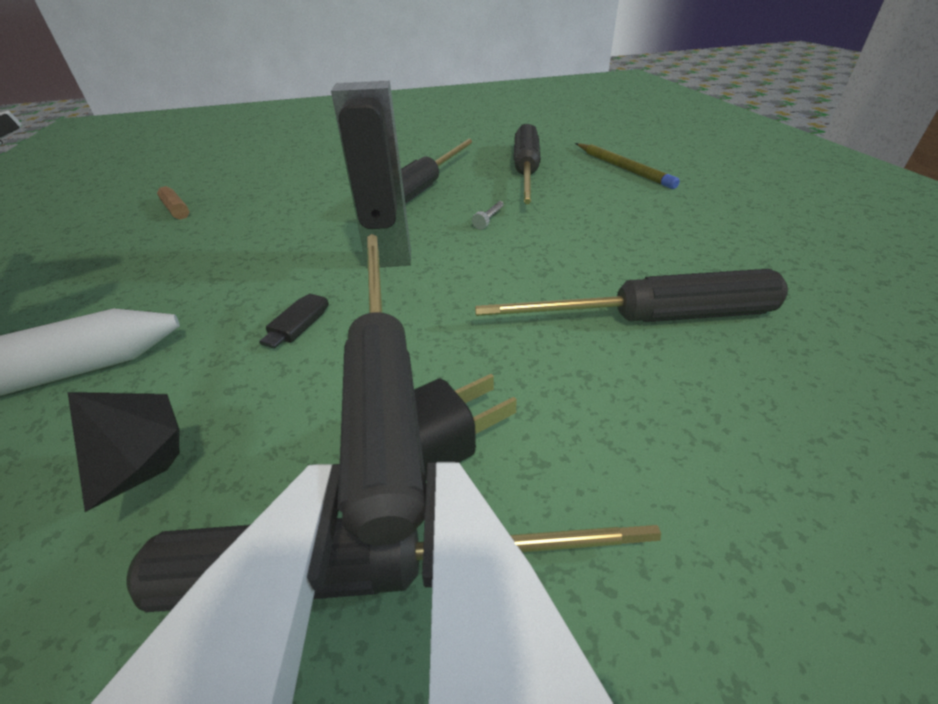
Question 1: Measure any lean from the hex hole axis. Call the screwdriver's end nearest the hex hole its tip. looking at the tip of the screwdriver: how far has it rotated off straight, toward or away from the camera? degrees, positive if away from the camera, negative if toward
+2°
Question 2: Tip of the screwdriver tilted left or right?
Left
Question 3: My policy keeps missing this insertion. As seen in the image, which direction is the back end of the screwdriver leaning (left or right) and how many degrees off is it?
Right, 5 degrees
